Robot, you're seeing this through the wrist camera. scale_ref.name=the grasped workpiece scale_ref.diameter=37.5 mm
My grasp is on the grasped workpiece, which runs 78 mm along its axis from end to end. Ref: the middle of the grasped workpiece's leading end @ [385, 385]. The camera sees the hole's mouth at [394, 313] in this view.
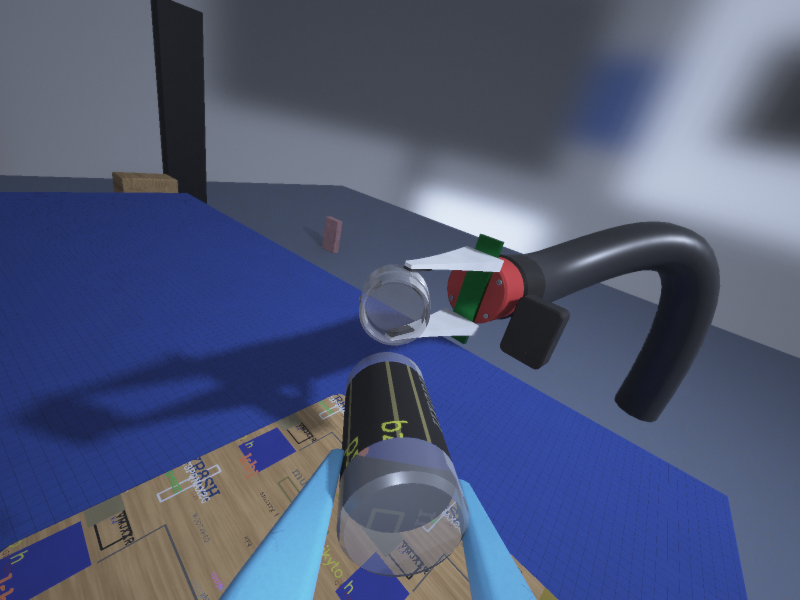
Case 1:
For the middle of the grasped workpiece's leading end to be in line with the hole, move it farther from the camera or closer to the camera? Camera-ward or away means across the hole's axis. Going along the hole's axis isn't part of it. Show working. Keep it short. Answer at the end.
Leading end at [385, 385], hole at [394, 313]
Gap along the axis ≈ 65.2 mm
Pushed straight in, it lands at [388, 328]
Its miss has a component of 14.6 px farther from the camera
Scale that way ≈ 1.39 px/mm
Offset = 14.6 / 1.39 = 10.5 mm
Answer: Closer
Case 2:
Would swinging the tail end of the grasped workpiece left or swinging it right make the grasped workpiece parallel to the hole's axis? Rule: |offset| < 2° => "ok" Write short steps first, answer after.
Leading end at [385, 385]
50 mm back along its center line: [395, 459]
If it were straight, that would be at [379, 467]
The difference has a component of 15.0 px right
At about 2.84 px/mm, that's 15.0 / 2.84 = 5.3 mm
Its tail end leans asin(5.3 / 50) = 6° that way, so its leading end points left
Answer: Left
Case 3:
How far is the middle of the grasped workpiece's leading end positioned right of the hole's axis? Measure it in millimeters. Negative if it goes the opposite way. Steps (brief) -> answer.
Leading end at [385, 385], hole at [394, 313]
Gap along the axis ≈ 65.2 mm
Pushed straight in, it lands at [388, 328]
Its miss has a component of 4.9 px left
Scale that way ≈ 1.53 px/mm
Offset = 4.9 / 1.53 = 3.2 mm
Answer: -3.2
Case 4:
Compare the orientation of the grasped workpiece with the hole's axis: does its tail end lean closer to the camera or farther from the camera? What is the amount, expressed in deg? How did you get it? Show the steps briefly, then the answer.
Leading end at [385, 385]
50 mm back along its center line: [395, 459]
If it were straight, that would be at [379, 467]
The difference has a component of 8.0 px closer to the camera
At about 2.19 px/mm, that's 8.0 / 2.19 = 3.7 mm
Its tail end leans asin(3.7 / 50) = 4° that way, so its leading end points farther from the camera
Answer: Closer, 4°
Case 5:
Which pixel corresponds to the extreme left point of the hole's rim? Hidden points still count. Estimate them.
[363, 312]
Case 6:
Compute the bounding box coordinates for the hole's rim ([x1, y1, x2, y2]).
[363, 284, 425, 340]
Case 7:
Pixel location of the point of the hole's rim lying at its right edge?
[425, 315]
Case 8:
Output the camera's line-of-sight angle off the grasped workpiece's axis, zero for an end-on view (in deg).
31°
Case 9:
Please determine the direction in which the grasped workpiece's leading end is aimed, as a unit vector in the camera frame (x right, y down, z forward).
[-0.11, -0.29, 0.95]
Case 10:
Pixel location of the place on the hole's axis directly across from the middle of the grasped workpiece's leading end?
[392, 367]
